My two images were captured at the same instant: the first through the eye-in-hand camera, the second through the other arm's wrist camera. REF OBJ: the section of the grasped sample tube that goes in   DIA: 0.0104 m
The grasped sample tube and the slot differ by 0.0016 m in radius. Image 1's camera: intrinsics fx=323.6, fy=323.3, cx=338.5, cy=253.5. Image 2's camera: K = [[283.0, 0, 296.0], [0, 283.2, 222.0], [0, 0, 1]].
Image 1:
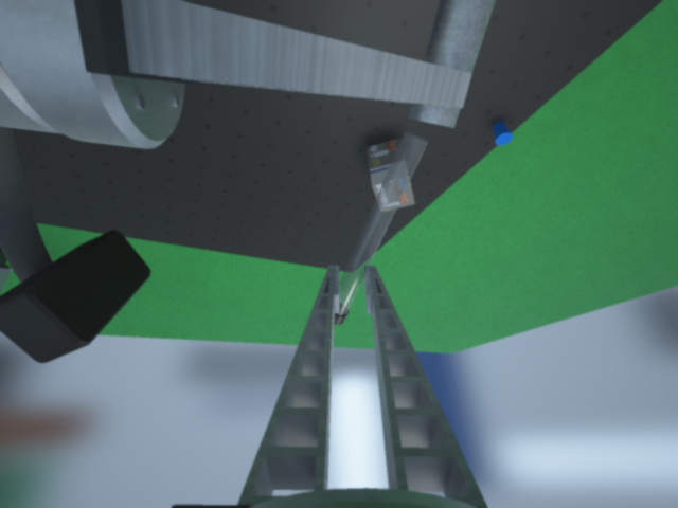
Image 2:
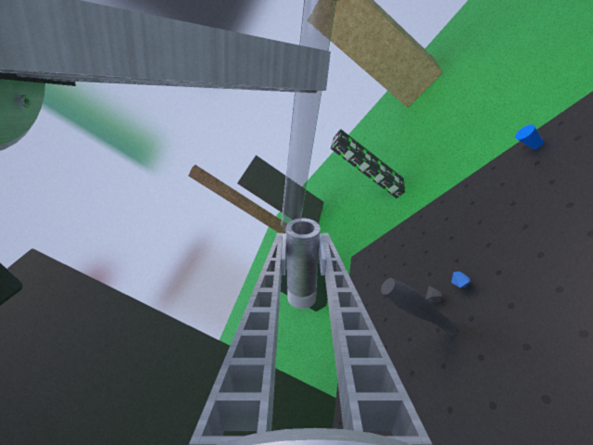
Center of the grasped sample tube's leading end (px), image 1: [416, 136]
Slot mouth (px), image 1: [430, 123]
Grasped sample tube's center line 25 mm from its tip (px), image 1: [392, 190]
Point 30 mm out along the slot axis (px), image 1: [411, 190]
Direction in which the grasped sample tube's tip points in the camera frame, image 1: [0.33, -0.81, -0.49]
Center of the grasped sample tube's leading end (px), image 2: [290, 225]
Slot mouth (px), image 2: [302, 227]
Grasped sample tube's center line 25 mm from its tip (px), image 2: [295, 188]
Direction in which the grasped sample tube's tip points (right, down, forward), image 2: [-0.11, 0.74, 0.67]
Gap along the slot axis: 6 mm
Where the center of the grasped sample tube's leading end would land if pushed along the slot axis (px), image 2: [290, 234]
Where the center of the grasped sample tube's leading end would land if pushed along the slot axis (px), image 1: [421, 120]

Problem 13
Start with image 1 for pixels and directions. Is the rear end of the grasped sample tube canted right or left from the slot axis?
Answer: Left

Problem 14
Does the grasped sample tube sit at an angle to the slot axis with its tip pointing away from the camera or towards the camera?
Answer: Towards

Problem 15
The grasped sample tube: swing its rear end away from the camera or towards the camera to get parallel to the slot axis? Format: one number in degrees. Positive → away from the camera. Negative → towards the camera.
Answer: -4

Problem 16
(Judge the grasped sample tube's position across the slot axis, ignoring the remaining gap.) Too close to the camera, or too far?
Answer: Too close.
